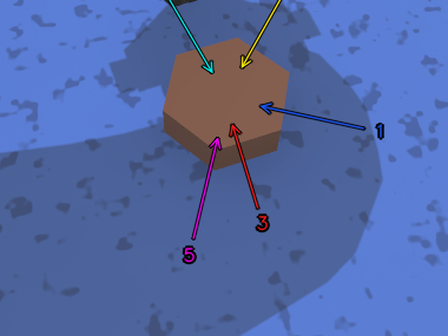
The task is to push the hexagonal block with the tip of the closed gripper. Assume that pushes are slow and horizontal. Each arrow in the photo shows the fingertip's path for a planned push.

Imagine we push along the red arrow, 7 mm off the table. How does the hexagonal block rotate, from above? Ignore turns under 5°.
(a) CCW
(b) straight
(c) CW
b
